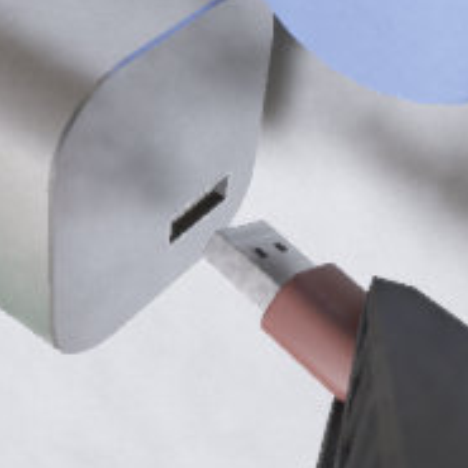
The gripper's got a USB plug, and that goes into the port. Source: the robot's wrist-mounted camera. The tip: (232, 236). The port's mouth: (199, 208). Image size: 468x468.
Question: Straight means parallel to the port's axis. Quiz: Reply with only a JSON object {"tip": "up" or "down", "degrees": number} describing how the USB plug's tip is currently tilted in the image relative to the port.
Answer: {"tip": "up", "degrees": 9}

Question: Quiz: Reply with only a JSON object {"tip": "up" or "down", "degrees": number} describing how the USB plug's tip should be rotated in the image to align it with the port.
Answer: {"tip": "down", "degrees": 9}

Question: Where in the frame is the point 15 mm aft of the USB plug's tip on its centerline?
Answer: (312, 307)

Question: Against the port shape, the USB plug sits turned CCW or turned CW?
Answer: CW

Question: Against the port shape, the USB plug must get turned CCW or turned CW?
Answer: CCW

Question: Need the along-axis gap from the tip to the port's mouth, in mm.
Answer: 7

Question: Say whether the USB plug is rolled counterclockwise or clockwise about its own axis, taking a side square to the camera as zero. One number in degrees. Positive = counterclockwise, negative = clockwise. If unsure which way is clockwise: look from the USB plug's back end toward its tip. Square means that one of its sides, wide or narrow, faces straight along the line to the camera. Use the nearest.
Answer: 27

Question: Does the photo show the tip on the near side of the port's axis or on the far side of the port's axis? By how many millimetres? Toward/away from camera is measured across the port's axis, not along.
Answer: 1 mm to the near side

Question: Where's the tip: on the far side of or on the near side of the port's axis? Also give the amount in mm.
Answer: 1 mm to the near side

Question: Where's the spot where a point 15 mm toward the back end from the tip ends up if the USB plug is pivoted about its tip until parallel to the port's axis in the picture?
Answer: (322, 292)

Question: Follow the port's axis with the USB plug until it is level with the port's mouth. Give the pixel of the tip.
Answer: (194, 212)

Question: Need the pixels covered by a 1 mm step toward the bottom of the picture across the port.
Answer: 7.3
